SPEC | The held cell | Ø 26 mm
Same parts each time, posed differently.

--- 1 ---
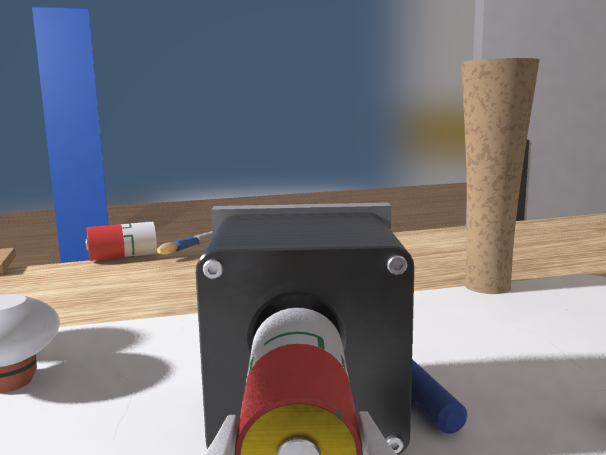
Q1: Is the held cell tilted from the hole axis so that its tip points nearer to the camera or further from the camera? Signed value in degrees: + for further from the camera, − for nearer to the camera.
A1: -1
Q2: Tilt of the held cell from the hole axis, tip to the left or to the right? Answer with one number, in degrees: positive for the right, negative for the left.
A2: 0
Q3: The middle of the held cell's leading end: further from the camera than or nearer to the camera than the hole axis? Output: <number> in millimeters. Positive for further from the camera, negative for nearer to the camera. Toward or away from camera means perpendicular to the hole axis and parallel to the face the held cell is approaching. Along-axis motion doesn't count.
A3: -0.4
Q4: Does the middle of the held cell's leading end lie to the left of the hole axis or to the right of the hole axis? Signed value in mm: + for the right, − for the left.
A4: 0.0
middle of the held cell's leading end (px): [297, 349]
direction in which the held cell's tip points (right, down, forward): [-0.02, -0.22, 0.98]

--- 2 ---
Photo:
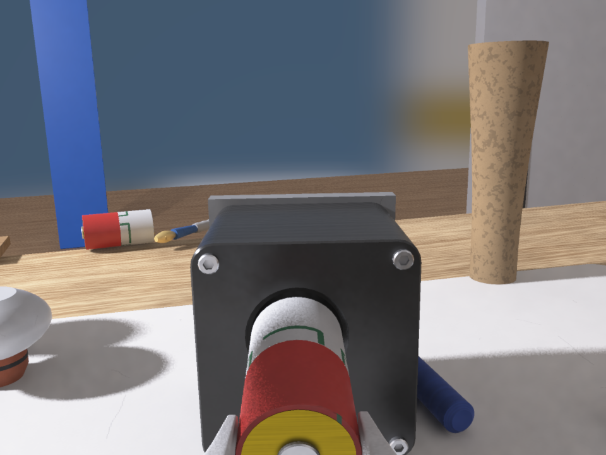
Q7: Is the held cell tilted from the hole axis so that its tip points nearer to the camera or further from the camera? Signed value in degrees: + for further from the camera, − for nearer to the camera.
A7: -4
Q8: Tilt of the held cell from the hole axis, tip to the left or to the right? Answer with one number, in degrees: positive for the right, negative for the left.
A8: 0
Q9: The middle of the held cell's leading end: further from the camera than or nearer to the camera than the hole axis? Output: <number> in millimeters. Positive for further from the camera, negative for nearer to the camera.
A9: -0.2
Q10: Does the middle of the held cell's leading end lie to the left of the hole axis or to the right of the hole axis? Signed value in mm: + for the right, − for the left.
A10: -0.2
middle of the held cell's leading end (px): [296, 337]
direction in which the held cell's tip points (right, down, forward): [-0.02, -0.30, 0.95]

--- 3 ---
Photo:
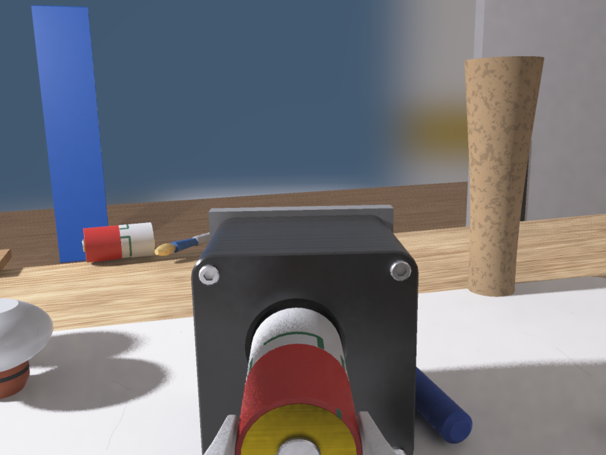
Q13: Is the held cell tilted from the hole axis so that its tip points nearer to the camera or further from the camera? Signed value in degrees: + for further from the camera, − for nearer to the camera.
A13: 0
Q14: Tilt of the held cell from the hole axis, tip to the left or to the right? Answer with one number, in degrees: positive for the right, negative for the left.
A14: 0
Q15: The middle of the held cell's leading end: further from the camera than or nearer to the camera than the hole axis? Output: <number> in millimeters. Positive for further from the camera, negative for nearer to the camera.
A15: -0.2
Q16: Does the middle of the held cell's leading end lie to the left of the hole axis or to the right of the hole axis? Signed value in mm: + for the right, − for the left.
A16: 0.0
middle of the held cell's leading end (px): [296, 349]
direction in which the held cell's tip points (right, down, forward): [-0.02, -0.22, 0.98]

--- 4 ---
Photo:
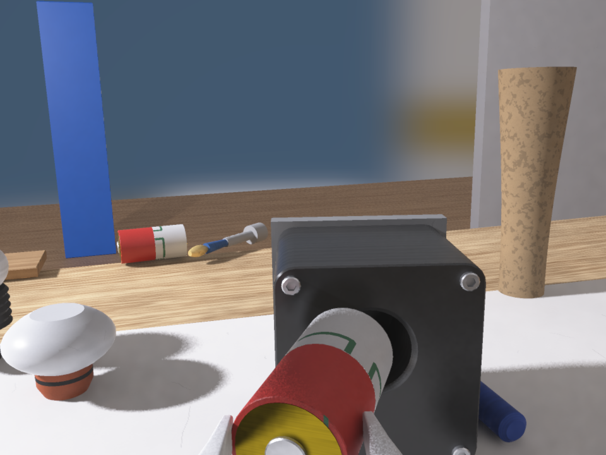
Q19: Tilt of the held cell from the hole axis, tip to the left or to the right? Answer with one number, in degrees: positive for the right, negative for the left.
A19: +19
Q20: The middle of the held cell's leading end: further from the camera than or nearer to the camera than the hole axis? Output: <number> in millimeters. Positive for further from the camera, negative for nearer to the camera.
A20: -9.4
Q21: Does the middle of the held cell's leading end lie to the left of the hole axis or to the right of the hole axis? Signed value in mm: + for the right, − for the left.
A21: -6.2
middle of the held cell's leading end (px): [347, 350]
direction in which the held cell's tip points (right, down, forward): [0.32, -0.22, 0.92]

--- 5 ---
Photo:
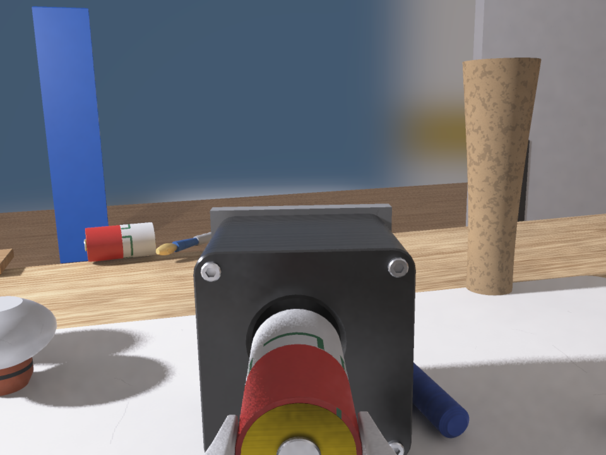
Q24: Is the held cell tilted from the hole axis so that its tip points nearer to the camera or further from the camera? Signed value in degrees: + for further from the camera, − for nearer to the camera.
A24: 0
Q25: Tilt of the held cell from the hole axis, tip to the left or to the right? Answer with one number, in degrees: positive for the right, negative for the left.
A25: 0
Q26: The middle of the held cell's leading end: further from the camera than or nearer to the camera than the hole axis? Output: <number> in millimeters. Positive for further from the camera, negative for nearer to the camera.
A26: 0.0
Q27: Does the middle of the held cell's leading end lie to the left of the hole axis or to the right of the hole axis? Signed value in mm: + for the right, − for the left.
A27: 0.0
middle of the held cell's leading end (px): [296, 351]
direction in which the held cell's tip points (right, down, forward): [-0.02, -0.21, 0.98]

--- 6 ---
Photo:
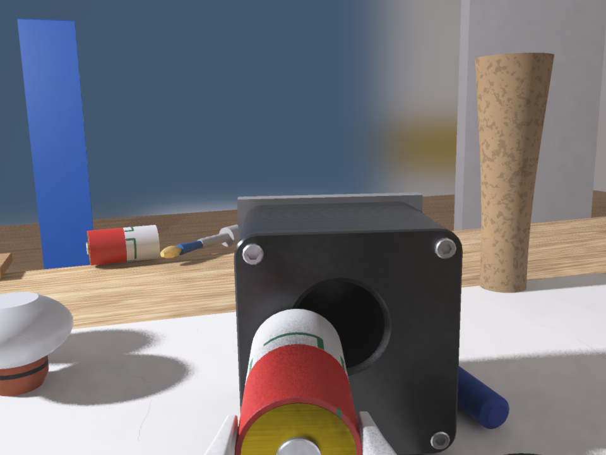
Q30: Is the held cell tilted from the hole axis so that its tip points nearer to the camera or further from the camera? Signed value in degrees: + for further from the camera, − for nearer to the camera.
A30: -1
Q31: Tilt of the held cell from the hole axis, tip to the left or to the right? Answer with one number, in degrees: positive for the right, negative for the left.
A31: +2
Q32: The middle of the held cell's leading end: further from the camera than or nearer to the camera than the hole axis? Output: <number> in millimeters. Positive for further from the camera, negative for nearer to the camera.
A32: +4.1
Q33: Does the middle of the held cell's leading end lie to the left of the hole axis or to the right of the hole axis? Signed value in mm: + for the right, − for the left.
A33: -13.5
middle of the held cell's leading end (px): [296, 351]
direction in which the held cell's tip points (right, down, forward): [-0.02, -0.21, 0.98]

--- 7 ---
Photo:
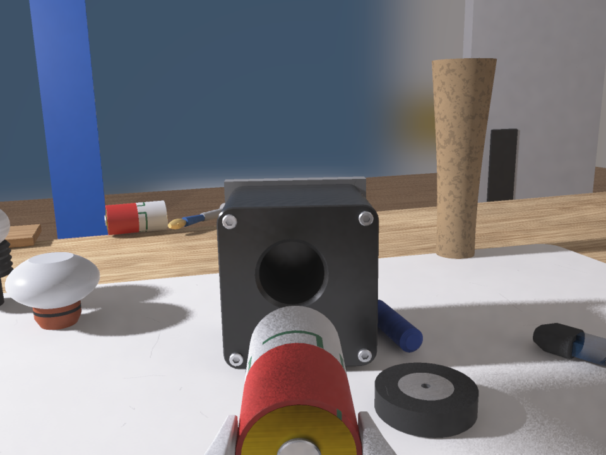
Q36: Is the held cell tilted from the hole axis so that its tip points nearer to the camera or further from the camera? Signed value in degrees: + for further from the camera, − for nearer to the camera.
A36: 0
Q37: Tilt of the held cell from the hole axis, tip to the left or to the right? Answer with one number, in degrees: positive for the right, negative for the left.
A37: 0
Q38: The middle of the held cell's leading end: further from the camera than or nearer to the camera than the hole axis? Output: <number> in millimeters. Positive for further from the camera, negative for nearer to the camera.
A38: -0.2
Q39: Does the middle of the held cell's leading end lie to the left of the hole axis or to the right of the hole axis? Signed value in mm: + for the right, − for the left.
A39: +0.2
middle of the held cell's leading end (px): [295, 347]
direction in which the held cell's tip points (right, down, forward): [-0.03, -0.23, 0.97]

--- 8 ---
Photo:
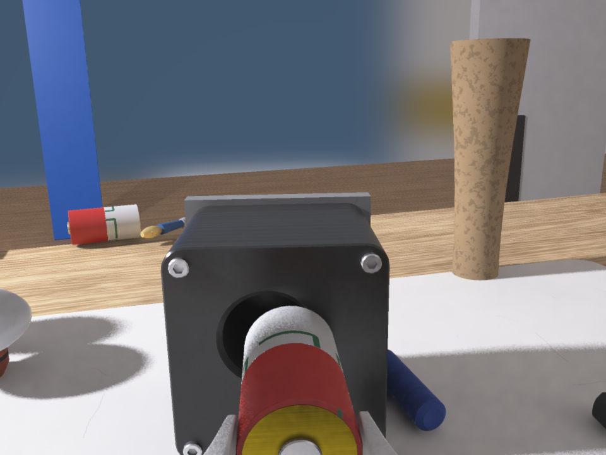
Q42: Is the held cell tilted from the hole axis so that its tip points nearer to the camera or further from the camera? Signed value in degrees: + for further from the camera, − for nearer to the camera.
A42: +1
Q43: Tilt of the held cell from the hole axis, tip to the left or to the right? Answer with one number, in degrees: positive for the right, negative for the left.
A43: -2
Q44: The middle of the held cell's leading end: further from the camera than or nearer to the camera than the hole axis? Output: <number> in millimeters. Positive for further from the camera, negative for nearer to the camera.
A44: +1.0
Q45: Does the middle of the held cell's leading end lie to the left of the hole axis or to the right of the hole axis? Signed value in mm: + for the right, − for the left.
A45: +6.5
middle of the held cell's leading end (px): [289, 347]
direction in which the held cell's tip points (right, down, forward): [-0.06, -0.23, 0.97]
